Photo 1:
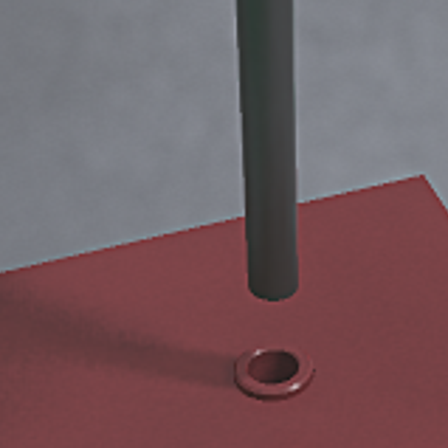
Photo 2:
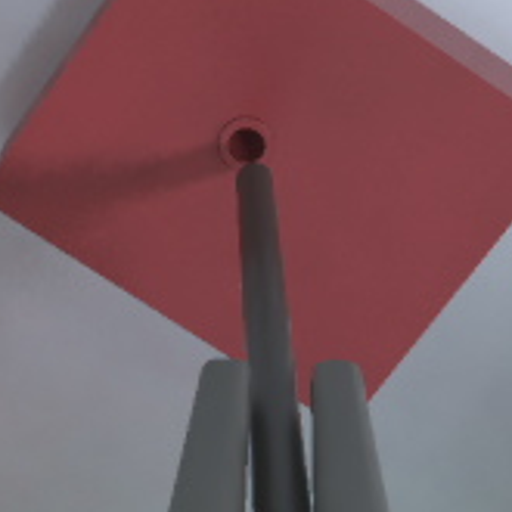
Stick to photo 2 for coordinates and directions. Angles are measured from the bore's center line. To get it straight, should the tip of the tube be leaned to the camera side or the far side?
Lean it 2° to the camera side.
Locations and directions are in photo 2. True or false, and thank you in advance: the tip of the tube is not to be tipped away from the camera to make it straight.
True
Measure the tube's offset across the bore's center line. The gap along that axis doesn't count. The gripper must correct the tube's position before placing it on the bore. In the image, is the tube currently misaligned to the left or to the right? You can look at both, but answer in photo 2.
To the right
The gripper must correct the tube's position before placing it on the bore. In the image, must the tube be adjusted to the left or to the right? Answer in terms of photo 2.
To the left
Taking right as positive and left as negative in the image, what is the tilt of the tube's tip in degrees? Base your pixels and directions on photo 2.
-3°
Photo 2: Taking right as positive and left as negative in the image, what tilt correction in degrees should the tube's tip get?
3°
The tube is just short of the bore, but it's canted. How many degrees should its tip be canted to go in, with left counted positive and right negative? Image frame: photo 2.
-3°
